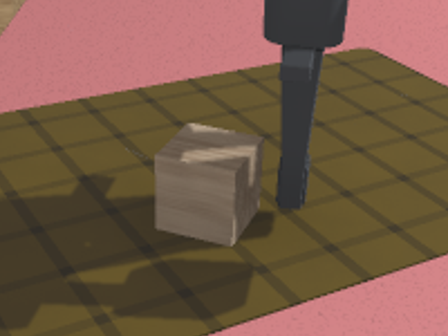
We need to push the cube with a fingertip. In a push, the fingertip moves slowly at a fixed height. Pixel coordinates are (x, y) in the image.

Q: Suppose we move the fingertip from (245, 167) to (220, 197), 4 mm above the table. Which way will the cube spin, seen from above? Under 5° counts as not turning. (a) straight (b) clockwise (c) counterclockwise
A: a
